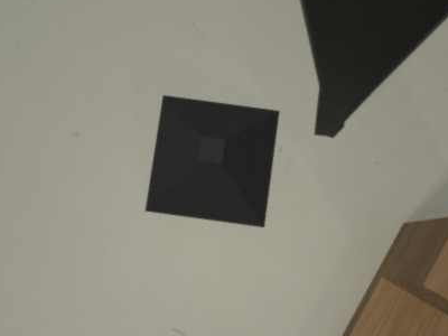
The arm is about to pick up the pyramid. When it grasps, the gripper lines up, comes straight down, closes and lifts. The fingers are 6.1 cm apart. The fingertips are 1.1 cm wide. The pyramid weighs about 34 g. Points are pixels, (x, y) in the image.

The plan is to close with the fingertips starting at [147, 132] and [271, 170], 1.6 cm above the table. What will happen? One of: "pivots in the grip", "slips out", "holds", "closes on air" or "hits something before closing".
slips out
